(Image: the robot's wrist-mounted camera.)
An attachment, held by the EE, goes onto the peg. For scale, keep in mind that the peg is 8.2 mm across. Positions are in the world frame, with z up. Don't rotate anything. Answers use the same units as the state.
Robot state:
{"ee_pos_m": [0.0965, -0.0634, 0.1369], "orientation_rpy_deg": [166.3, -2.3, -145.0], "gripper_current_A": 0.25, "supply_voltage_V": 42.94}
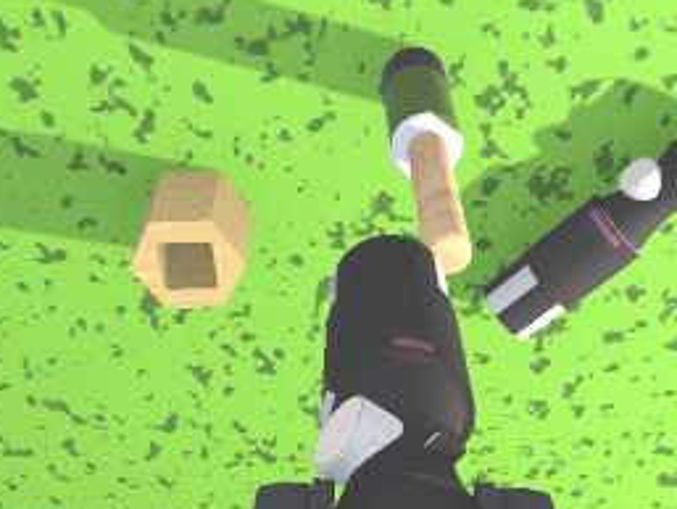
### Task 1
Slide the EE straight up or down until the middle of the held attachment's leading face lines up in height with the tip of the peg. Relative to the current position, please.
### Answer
[0.0000, 0.0000, -0.0093]
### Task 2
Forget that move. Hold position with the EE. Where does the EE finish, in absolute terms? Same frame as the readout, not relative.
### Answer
[0.0965, -0.0634, 0.1369]
